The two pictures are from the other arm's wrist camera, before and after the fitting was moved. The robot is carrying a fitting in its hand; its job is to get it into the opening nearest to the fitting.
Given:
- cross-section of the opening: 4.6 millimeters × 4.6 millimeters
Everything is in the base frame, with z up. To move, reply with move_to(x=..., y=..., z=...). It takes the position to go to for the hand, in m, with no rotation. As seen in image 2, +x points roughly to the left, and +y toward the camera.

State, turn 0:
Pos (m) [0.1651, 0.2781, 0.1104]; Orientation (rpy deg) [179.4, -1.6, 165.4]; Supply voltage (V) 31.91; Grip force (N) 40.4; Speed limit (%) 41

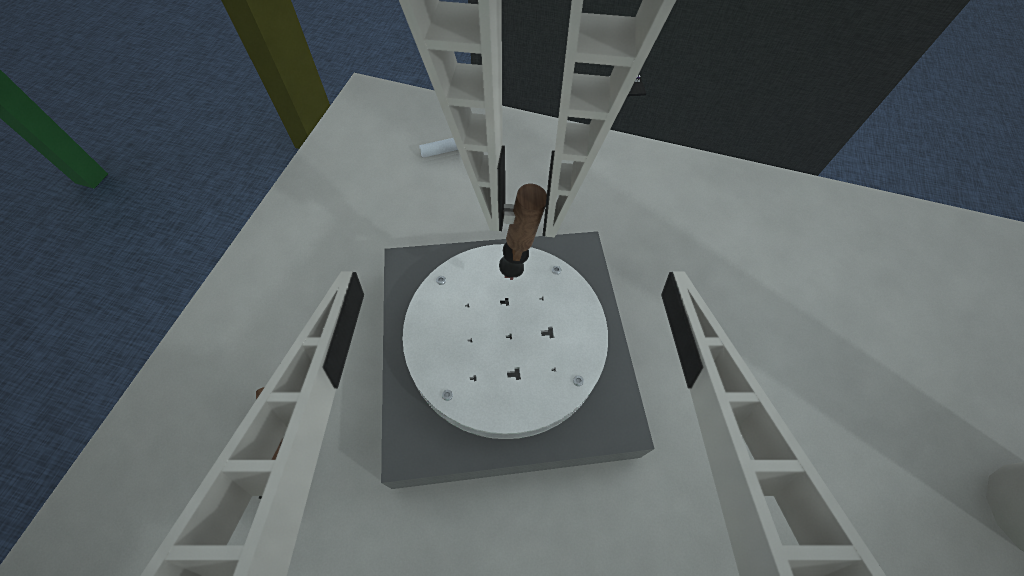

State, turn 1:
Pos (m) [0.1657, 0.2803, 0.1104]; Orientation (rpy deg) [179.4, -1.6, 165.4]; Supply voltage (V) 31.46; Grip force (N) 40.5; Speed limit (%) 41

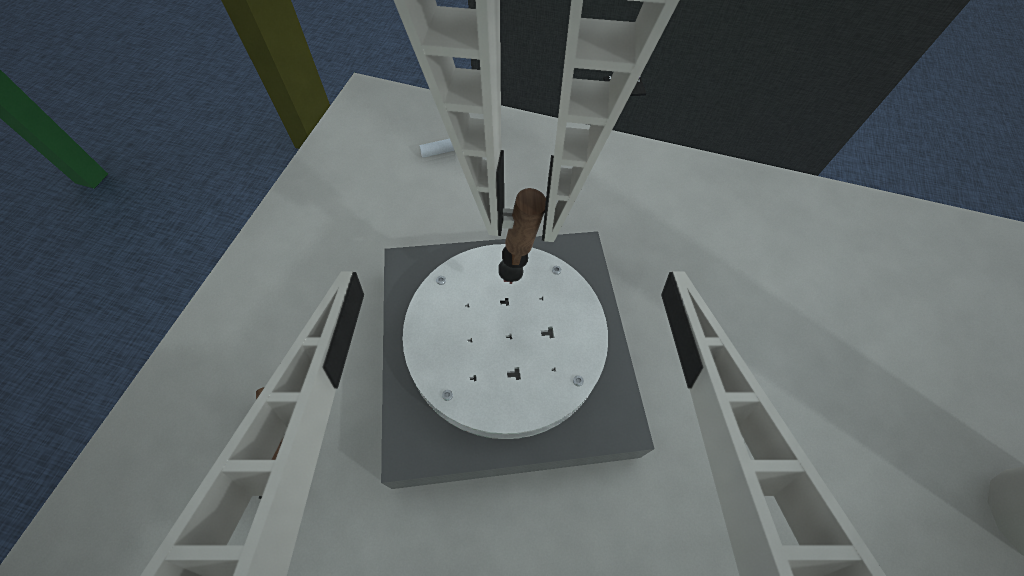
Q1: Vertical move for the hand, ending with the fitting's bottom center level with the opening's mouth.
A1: move_to(x=0.1657, y=0.2803, z=0.0874)
